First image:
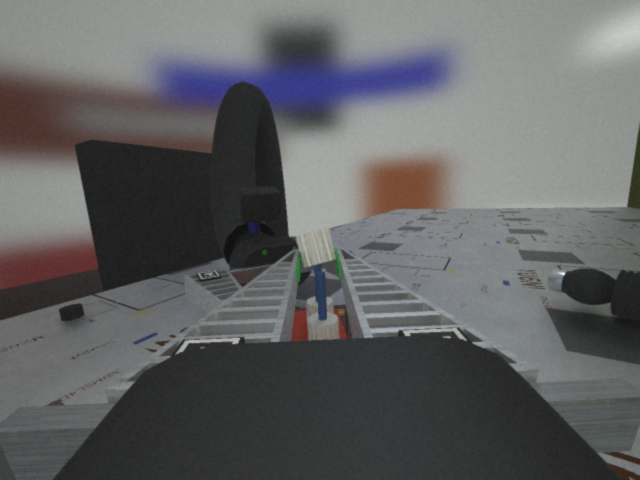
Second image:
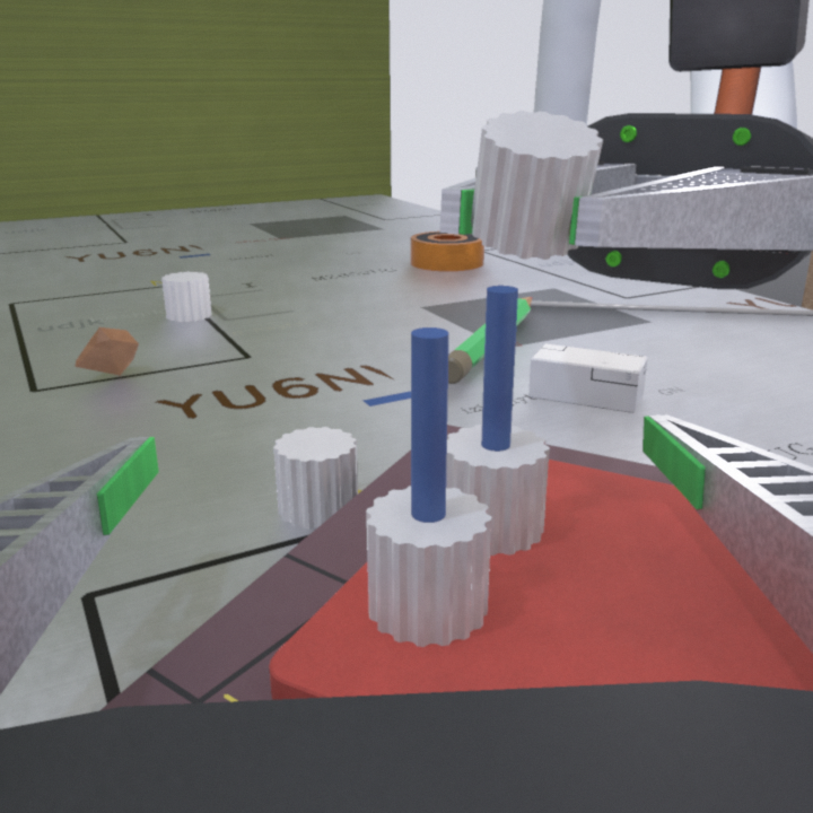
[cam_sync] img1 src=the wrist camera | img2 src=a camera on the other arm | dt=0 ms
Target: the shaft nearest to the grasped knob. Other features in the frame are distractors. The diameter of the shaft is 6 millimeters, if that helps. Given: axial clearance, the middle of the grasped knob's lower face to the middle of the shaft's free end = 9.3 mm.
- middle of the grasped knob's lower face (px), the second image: (525, 231)
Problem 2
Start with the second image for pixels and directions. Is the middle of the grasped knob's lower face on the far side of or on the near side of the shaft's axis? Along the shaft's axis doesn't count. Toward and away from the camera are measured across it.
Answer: far side
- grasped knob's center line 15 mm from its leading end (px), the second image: (537, 157)
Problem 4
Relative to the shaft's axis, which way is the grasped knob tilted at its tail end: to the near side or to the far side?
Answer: near side
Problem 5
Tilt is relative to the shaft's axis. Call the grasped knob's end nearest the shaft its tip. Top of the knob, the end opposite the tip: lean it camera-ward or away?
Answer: Away
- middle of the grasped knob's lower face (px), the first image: (320, 263)
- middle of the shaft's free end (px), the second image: (502, 289)
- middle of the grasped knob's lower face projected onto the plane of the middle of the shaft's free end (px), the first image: (321, 277)
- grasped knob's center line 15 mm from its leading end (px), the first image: (314, 240)
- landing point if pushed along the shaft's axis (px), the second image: (523, 278)
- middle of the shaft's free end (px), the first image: (320, 272)
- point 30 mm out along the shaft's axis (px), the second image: (509, 121)
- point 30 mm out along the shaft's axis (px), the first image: (318, 228)
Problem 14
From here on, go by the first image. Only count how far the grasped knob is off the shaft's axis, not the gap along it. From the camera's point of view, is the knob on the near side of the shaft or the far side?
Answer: The near side.
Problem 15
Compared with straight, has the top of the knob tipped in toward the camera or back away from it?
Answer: It has tipped 14 degrees back away from the camera.
